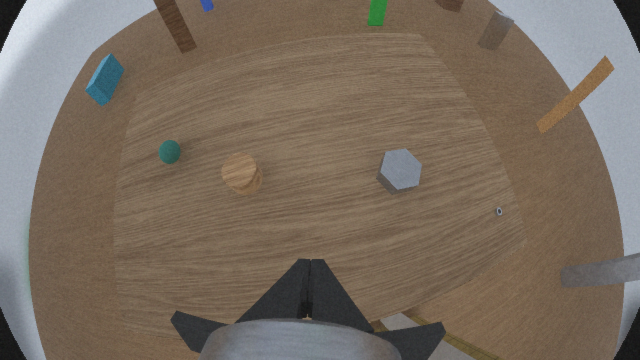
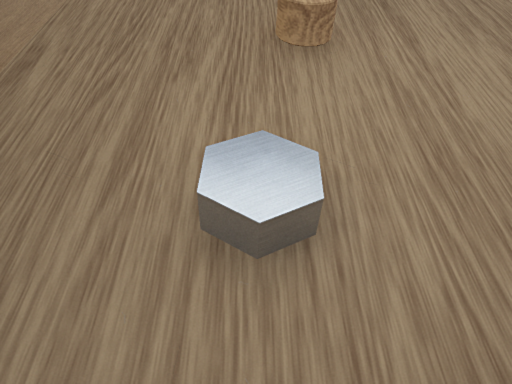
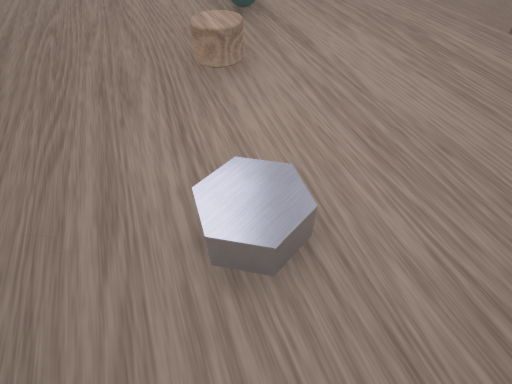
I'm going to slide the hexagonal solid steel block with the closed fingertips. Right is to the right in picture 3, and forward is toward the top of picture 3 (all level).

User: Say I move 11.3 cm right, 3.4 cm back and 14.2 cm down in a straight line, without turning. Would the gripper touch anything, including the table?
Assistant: No.
